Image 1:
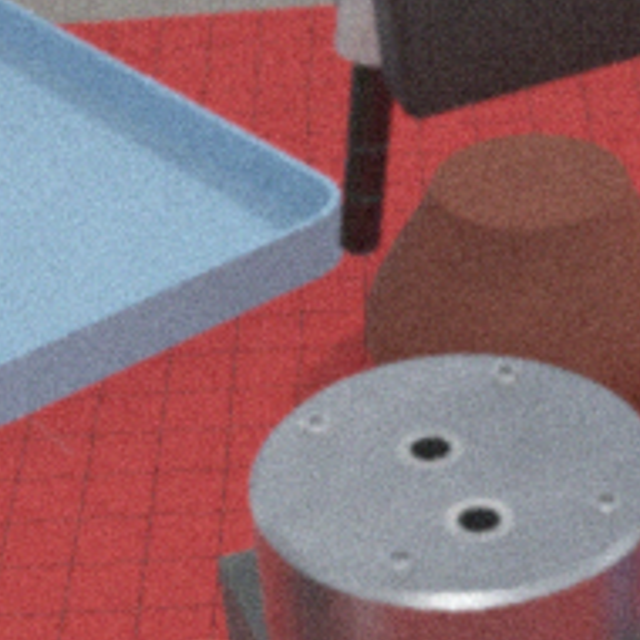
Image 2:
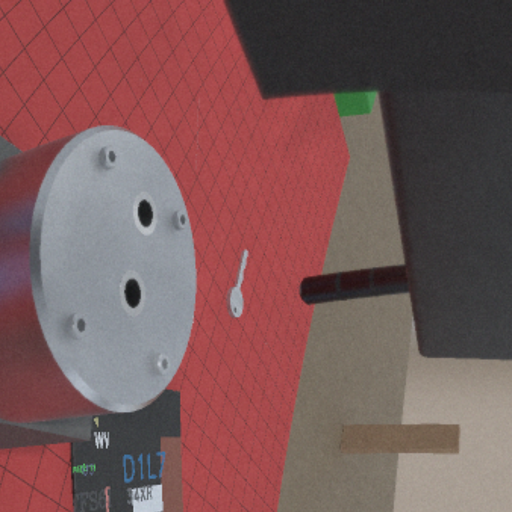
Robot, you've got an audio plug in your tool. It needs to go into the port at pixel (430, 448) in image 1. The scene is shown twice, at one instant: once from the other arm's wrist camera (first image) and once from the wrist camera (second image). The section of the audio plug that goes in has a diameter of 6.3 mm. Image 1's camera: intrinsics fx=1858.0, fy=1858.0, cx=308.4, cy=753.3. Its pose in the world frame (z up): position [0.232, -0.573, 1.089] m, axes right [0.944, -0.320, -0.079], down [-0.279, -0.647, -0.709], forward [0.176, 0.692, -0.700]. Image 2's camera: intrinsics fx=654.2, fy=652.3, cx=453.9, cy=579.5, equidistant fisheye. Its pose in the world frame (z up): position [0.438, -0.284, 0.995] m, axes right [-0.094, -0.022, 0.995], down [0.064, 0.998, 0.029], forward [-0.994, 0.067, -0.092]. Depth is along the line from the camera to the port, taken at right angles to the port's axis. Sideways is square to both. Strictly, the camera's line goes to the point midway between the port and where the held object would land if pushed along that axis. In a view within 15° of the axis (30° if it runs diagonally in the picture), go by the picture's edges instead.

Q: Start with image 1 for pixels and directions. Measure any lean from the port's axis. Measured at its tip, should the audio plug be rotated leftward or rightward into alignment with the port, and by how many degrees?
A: Rightward, 8°
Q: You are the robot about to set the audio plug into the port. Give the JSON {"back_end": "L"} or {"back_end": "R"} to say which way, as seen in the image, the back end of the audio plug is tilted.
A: {"back_end": "R"}
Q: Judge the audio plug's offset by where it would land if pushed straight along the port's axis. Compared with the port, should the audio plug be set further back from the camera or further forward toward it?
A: Further back
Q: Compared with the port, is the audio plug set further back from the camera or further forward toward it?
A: Further forward
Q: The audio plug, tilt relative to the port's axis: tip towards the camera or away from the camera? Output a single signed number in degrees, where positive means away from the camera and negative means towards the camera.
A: -2
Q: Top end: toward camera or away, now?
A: away
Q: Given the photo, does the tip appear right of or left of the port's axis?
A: Left
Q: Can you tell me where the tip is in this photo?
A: (359, 249)
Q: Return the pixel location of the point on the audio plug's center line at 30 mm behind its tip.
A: (375, 49)
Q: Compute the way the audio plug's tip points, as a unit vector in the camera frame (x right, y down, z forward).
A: [-0.06, 0.73, 0.68]
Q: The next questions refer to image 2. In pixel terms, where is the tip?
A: (303, 291)
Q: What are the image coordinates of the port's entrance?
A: (132, 293)
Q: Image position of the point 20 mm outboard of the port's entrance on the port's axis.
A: (210, 281)
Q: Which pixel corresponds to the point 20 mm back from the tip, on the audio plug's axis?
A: (390, 280)
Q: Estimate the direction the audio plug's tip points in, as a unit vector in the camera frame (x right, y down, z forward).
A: [-0.97, -0.03, 0.23]
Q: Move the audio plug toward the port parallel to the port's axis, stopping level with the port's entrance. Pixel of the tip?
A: (153, 309)
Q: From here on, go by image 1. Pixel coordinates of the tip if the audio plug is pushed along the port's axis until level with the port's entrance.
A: (373, 461)
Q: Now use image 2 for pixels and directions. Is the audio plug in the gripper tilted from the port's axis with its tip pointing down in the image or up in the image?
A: Down
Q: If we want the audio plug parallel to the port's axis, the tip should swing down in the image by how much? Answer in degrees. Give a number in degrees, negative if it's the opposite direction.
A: -4
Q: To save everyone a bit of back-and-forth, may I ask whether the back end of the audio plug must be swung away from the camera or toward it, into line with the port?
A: Away
